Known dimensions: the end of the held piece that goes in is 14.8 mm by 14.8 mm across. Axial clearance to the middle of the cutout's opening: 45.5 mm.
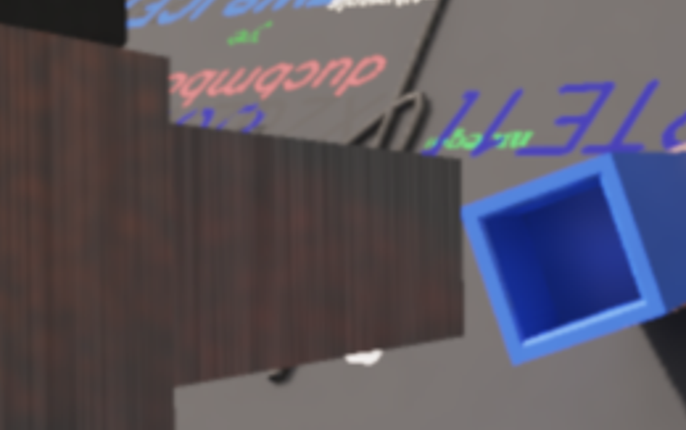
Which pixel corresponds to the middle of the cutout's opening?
[561, 259]

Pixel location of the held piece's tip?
[383, 249]

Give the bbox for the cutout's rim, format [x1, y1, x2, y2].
[481, 176, 642, 342]

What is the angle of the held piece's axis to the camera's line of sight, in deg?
26

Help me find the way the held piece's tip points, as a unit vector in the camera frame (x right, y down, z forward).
[0.26, 0.02, 0.97]

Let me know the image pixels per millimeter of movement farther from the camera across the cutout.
8.4

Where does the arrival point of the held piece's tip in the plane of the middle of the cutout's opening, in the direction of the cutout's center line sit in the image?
[545, 221]

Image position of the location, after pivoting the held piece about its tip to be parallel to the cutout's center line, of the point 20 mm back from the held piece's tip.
[268, 268]

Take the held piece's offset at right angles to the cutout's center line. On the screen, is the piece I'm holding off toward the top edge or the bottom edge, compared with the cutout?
top

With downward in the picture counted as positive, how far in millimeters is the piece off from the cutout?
-4.7 mm

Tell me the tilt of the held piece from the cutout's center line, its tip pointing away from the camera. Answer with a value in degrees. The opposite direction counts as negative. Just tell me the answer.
-1

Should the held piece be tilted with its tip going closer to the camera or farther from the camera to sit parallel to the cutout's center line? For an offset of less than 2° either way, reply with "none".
none

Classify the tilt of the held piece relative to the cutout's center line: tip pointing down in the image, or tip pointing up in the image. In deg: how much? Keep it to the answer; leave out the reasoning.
4° down

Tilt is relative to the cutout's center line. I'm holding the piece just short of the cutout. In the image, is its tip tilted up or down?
Down

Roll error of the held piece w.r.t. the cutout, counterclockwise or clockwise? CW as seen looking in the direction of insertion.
clockwise

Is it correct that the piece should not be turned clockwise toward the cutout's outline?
Yes

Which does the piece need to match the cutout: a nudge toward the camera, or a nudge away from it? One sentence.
It needs a nudge toward the camera.

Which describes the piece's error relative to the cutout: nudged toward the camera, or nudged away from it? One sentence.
It's nudged away from the camera.
